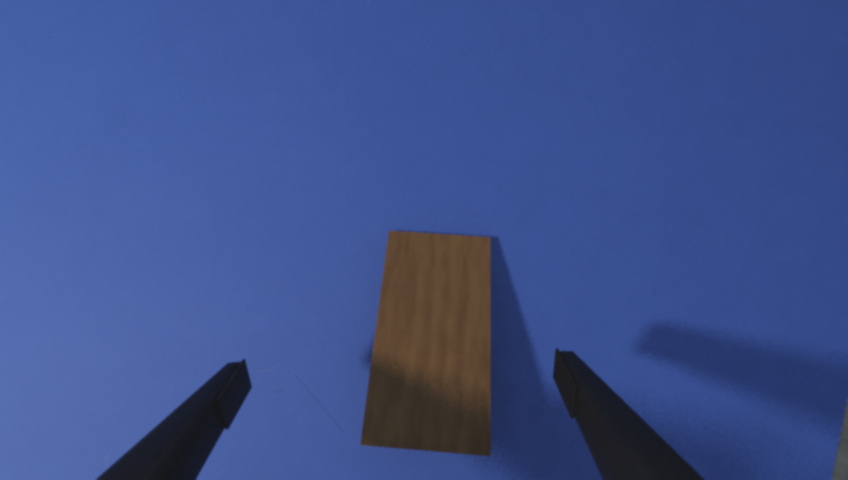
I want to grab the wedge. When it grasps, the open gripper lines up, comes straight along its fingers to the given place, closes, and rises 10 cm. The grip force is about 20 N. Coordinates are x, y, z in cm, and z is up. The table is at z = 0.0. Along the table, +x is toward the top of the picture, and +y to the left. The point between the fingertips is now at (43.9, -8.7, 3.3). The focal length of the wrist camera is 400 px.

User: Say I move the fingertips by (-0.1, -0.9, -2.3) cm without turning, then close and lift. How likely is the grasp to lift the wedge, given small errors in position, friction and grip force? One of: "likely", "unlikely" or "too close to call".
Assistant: likely

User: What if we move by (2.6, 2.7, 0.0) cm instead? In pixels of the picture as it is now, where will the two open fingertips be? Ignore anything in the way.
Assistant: (173, 287) and (462, 277)
